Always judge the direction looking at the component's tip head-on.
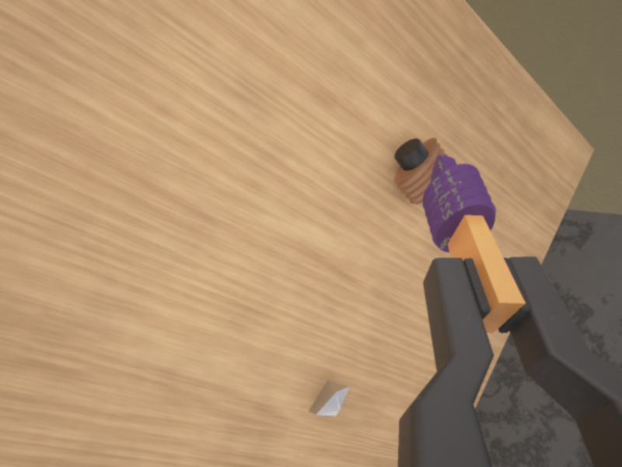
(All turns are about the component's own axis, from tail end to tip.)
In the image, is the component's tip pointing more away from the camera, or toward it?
away
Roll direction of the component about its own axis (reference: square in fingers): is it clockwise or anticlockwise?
anticlockwise
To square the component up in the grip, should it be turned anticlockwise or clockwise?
clockwise
